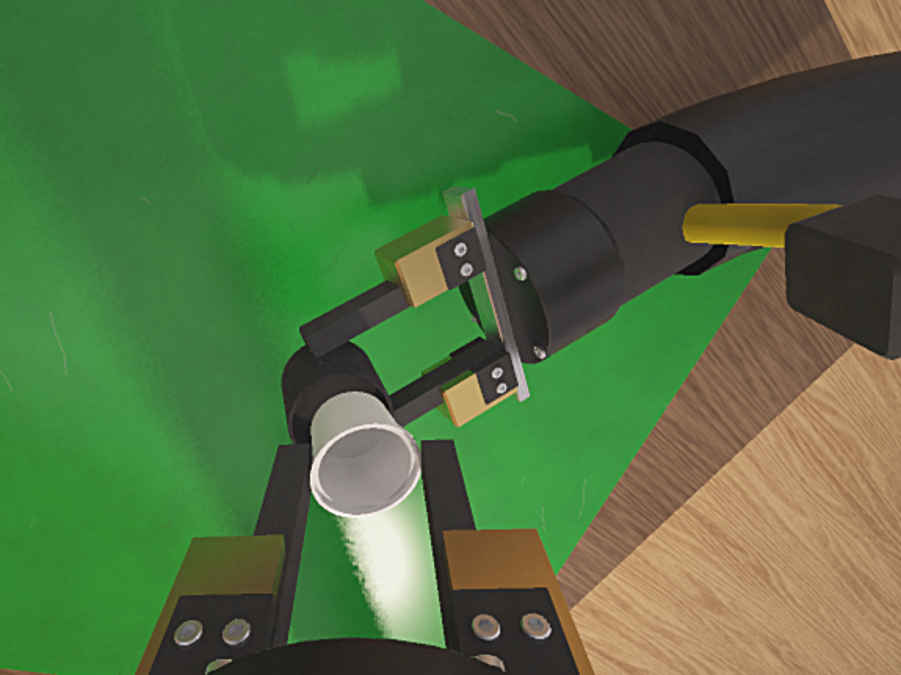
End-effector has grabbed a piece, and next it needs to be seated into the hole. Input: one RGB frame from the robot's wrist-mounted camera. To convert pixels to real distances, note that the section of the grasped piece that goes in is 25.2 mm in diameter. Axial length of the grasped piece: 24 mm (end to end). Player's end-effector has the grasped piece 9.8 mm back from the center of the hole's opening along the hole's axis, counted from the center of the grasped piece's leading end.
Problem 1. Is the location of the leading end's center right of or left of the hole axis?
Right

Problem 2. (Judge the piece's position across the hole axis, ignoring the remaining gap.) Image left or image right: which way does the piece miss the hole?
Image right

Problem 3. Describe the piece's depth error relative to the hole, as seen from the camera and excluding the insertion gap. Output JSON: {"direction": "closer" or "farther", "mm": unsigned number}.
{"direction": "closer", "mm": 4}

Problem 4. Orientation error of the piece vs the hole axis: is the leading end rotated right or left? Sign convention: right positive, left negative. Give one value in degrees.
0
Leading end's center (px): (350, 426)
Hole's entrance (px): (341, 421)
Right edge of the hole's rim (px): (388, 404)
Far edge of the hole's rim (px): (354, 458)
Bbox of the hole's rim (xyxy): [291, 377, 389, 461]
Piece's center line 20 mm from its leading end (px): (364, 464)
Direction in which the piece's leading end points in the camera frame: [-0.22, -0.41, 0.88]
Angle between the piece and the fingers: 14°
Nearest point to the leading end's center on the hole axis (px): (347, 437)
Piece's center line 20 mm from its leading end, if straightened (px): (363, 464)
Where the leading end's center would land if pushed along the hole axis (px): (344, 410)
